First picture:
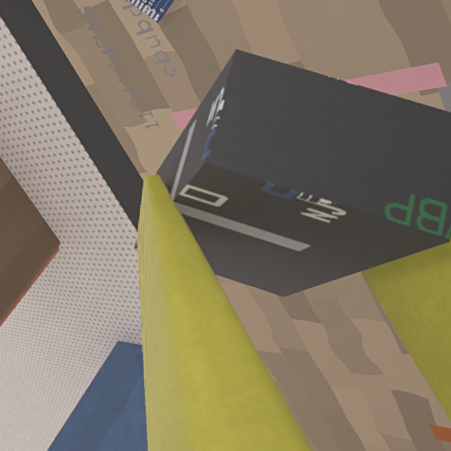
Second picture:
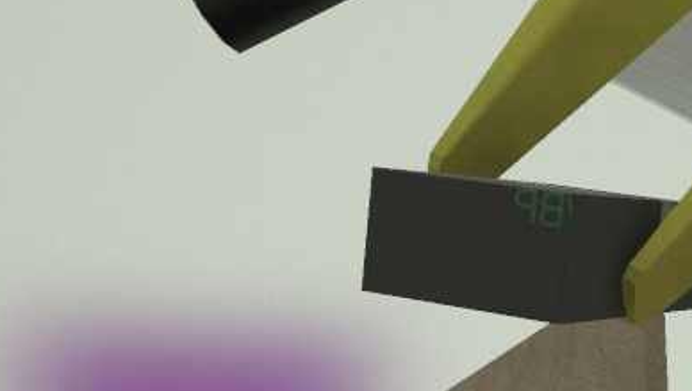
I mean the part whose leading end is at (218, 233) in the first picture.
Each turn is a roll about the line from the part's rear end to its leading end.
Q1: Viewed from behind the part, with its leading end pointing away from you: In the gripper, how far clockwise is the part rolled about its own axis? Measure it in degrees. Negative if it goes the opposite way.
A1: 19
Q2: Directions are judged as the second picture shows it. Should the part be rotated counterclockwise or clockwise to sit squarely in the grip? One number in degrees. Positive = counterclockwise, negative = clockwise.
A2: -19
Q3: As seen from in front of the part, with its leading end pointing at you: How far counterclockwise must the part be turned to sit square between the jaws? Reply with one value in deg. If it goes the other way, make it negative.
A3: -19
